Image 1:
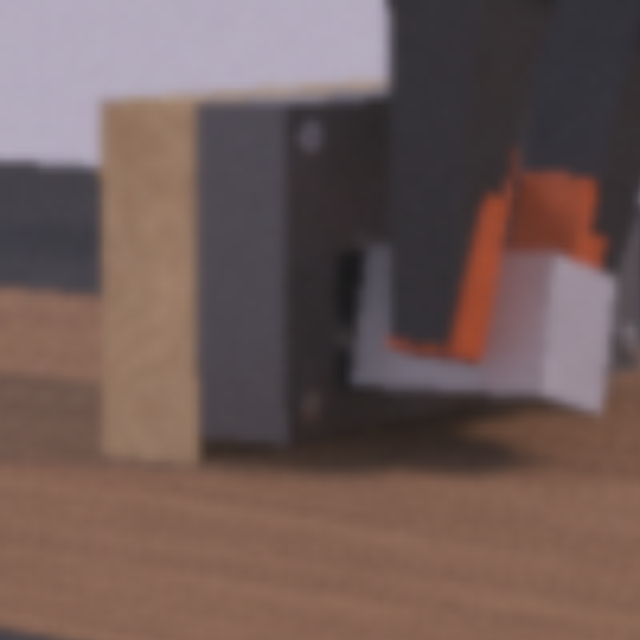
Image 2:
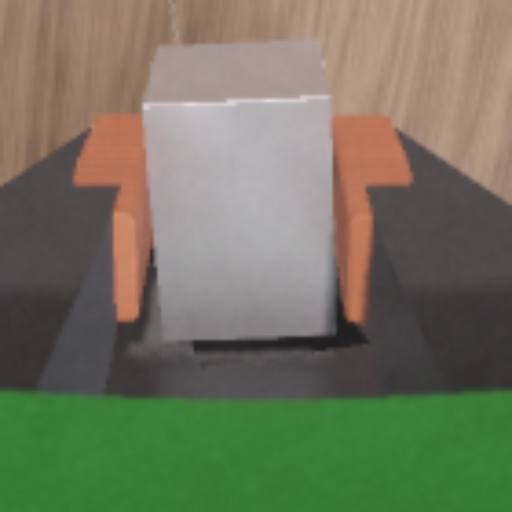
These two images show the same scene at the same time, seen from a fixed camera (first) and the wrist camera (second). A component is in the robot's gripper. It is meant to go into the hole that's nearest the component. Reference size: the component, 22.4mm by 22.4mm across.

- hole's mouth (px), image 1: [374, 317]
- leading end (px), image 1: [391, 326]
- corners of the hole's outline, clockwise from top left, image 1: [334, 252], [412, 242], [413, 379], [336, 394]
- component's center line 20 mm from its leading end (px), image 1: [500, 331]
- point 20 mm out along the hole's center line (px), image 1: [478, 324]
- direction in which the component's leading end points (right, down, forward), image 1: [-0.84, -0.01, 0.55]
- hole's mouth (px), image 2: [263, 312]
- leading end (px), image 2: [249, 295]
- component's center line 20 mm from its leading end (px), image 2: [242, 168]
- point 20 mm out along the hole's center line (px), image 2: [266, 184]
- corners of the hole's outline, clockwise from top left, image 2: [166, 282], [316, 265], [370, 343], [200, 367]
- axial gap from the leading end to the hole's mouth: 2.2 mm
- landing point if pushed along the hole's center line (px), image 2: [249, 308]
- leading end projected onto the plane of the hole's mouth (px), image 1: [380, 325]
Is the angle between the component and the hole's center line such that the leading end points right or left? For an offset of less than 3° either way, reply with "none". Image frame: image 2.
right
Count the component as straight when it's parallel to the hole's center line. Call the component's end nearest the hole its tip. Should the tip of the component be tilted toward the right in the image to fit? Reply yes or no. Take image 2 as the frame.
no
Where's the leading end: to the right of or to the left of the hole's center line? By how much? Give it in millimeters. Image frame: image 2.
2.0 mm left
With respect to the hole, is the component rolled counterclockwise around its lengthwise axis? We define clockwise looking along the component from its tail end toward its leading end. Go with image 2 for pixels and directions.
no
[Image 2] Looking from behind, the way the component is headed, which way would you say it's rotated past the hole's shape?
Clockwise.
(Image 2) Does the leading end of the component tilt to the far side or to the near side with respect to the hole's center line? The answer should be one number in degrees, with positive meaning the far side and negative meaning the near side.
2
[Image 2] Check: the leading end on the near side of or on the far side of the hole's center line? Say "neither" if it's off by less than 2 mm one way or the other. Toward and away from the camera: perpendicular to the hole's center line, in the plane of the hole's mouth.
neither
